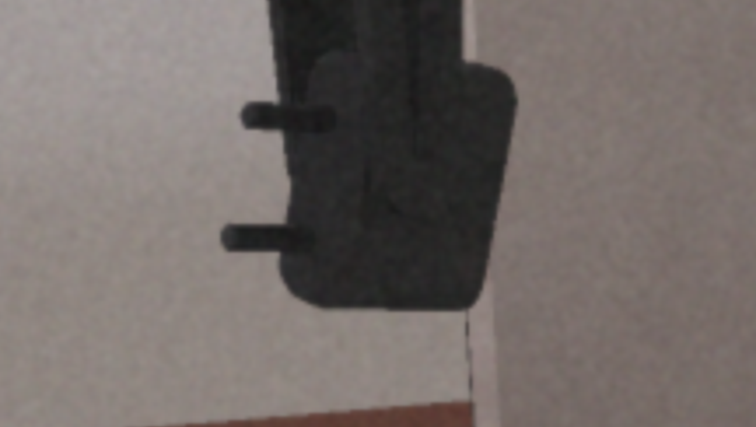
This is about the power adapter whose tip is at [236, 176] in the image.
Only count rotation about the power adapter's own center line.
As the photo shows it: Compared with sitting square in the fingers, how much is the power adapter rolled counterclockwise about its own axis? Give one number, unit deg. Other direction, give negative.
-9
